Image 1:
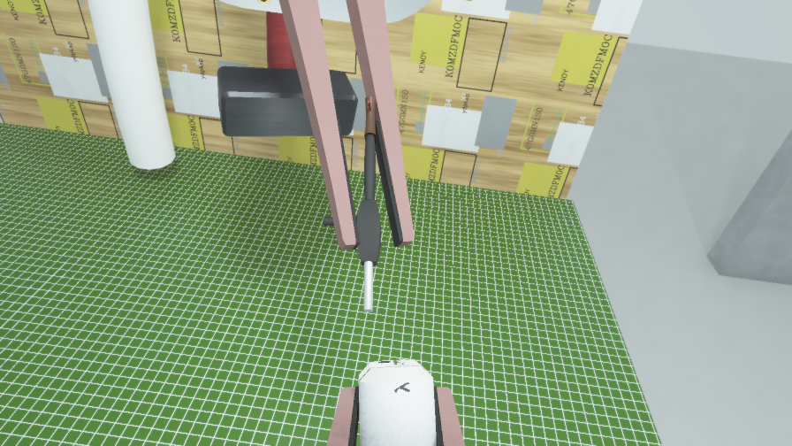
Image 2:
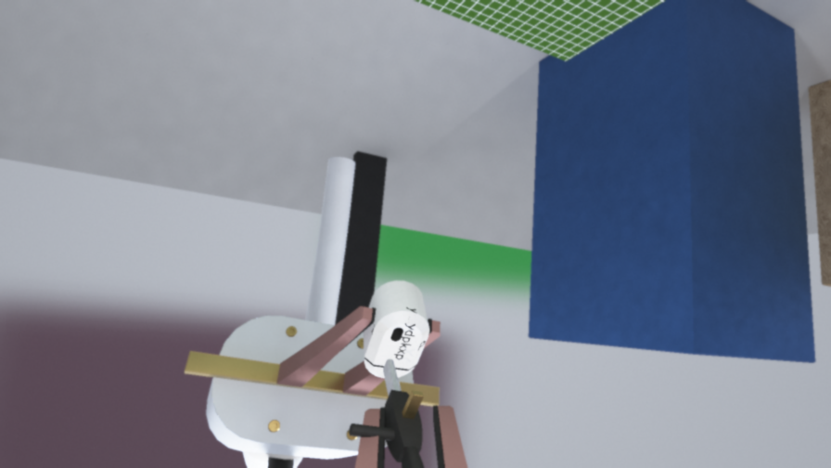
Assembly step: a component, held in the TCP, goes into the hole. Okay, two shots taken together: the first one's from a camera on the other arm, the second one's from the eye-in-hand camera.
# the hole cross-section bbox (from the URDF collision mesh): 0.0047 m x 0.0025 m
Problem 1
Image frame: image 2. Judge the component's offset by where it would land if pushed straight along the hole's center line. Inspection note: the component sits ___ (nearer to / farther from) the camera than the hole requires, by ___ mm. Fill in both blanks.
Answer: Nearer to, 1 mm
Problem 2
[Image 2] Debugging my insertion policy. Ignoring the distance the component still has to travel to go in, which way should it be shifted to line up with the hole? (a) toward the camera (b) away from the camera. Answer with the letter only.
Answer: b
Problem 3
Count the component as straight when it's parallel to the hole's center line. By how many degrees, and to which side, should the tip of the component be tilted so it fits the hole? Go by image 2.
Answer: 5° to the right
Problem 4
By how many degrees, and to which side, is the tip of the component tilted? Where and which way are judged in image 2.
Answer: 5° to the left
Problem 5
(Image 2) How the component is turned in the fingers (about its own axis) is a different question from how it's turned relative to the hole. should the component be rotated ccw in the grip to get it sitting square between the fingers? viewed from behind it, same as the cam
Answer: yes
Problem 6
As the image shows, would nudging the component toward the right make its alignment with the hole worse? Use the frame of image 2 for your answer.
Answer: No
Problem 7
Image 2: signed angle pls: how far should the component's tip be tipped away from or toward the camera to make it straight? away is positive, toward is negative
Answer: -7°
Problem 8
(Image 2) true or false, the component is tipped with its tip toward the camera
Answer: false
